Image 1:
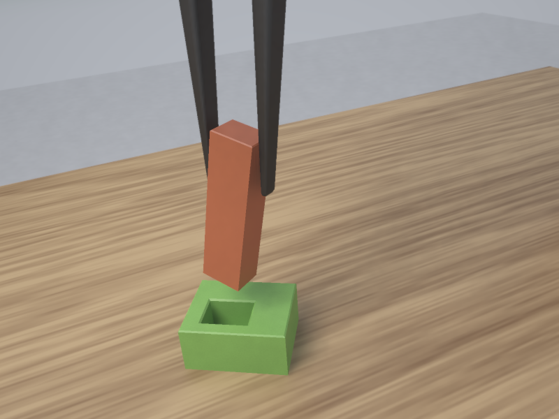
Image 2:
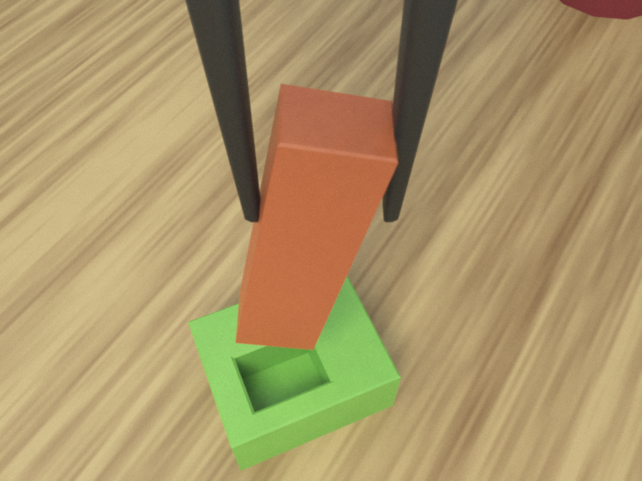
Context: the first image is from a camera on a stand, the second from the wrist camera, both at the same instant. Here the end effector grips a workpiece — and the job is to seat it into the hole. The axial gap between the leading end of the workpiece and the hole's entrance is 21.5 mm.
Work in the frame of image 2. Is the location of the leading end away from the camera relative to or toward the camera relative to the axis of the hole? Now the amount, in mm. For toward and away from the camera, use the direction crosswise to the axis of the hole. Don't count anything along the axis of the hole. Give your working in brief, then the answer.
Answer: Image 2: leading end at (275, 321), hole at (281, 368)
Image 1: leading end at (229, 274), hole at (228, 311)
Let g be the gap along the axis, d the offset away from image 2's camera, and s the offset to the right in image 2
s ≈ 0.1 mm
In image 2 it looks 15.0 mm out along the axis: 0.39 g + 0.92 d = 15.0
In image 1 it looks 20.6 mm out along the axis: 0.78 g + 0.52 d - 0.34 s = 20.6
Solving: g = 21.7 mm, d = 7.1 mm
Answer: 7.1 mm away

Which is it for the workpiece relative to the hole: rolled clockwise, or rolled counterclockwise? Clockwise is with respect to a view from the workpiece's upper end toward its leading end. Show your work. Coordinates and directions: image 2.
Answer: Across its leading end, its midline runs from (239, 318) to (311, 325)
Matched to the hole, that would run from (241, 331) to (308, 312)
So it's rolled about 23° clockwise
Answer: Clockwise

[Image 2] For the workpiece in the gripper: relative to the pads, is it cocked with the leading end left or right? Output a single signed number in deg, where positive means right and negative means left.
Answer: -12
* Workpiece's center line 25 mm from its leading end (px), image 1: (232, 240)
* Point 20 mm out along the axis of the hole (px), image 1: (224, 283)
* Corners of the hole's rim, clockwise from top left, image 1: (210, 299), (254, 301), (247, 324), (200, 322)
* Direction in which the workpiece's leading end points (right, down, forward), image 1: [-0.12, 0.82, 0.56]
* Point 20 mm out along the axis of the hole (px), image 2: (278, 344)
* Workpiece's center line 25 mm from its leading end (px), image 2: (287, 282)
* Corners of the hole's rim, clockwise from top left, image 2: (234, 357), (307, 329), (330, 380), (254, 411)
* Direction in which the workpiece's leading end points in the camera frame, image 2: [-0.20, 0.56, 0.80]
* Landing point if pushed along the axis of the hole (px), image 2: (279, 349)
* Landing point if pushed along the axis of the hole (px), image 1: (233, 304)
